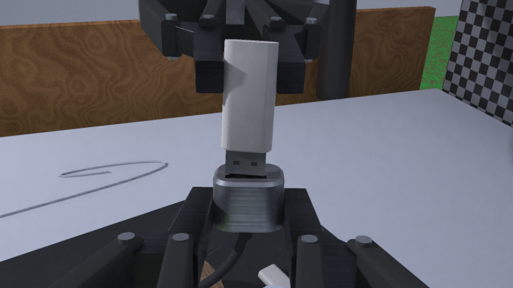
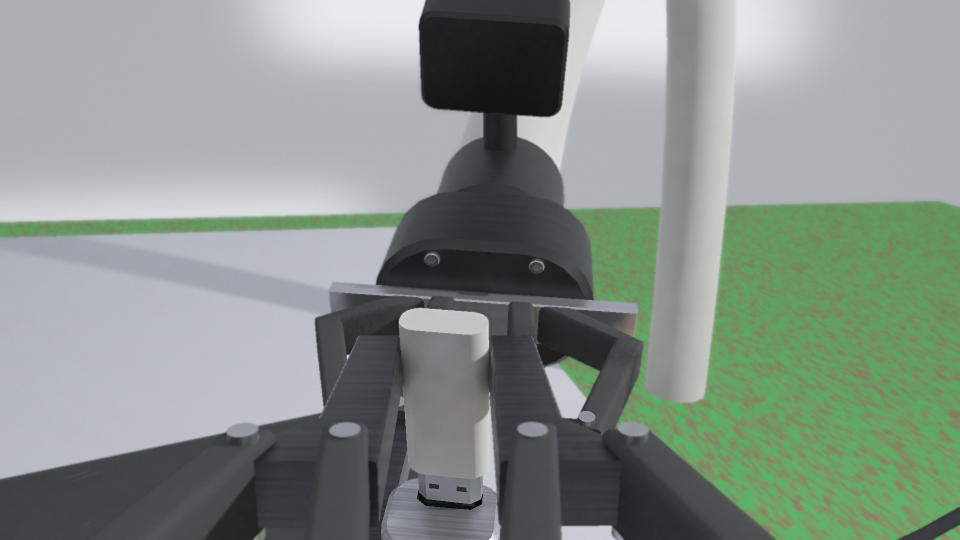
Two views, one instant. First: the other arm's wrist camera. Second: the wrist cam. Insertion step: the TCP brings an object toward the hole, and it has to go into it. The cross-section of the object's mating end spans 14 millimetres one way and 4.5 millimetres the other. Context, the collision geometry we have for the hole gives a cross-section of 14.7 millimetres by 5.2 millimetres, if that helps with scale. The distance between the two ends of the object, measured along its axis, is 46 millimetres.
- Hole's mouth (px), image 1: (245, 175)
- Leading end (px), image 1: (245, 172)
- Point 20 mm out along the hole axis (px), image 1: (246, 121)
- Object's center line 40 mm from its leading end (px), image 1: (250, 59)
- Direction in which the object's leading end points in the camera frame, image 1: [-0.05, 0.96, 0.28]
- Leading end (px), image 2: (450, 495)
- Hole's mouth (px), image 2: (449, 499)
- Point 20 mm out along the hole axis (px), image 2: (450, 429)
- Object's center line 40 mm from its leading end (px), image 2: (444, 345)
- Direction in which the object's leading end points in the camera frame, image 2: [0.01, 0.88, 0.48]
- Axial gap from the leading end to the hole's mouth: 1 mm
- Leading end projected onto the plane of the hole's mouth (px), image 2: (450, 499)
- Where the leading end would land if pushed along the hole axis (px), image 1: (245, 175)
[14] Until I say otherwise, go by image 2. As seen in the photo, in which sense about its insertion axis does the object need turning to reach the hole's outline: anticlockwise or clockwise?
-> anticlockwise
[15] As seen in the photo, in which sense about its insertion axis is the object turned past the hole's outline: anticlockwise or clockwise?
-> clockwise
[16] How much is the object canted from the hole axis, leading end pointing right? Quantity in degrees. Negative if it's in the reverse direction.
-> +2
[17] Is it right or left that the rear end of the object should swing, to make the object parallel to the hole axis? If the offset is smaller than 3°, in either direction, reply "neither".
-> neither
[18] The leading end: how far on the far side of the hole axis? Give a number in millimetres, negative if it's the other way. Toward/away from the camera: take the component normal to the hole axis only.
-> 0
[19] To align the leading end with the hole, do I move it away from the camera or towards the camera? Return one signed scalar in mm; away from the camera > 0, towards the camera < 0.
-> 0
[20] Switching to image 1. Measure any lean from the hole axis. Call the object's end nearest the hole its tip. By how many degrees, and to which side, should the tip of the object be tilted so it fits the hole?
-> 2° to the right
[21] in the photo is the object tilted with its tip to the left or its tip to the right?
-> left
